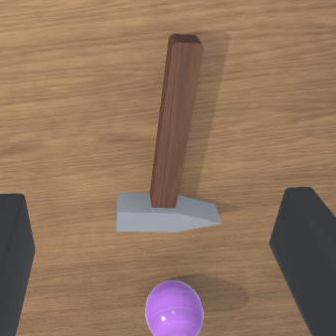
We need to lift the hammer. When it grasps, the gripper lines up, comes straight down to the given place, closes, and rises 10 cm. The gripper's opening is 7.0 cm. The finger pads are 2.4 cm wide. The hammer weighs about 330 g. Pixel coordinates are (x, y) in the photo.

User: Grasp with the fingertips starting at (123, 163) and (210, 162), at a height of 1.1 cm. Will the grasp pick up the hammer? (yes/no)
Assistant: yes
